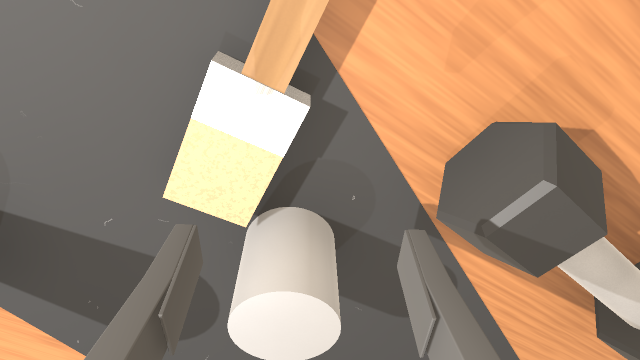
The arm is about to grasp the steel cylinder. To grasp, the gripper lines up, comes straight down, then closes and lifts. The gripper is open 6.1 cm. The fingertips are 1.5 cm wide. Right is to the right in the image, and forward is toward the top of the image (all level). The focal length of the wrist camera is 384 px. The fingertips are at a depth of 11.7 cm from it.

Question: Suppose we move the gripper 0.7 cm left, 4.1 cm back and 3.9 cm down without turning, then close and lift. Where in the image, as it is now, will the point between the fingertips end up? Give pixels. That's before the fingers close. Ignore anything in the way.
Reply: (290, 253)

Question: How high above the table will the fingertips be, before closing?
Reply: 3.2 cm

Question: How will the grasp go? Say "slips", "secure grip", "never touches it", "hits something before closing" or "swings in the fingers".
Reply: slips
